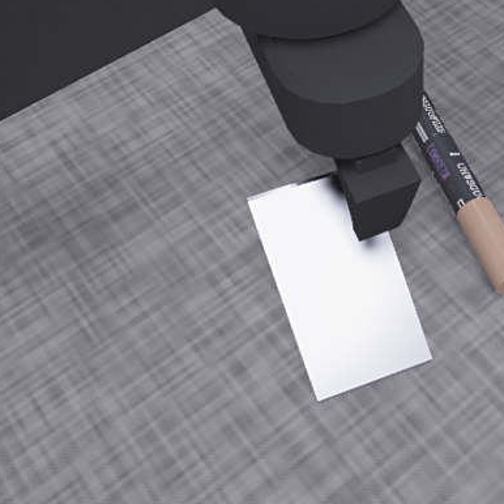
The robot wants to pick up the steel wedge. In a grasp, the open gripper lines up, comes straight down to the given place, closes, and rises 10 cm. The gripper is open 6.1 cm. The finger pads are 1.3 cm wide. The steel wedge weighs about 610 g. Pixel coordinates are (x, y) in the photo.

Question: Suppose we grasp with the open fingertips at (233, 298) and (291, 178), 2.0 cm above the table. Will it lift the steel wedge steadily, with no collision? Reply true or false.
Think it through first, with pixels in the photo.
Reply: Way in: clear.
The fingers overlap it by 2.0 cm from their tips.
They meet a corner or a slope.
That's too steep for friction to hold.
Answer: false
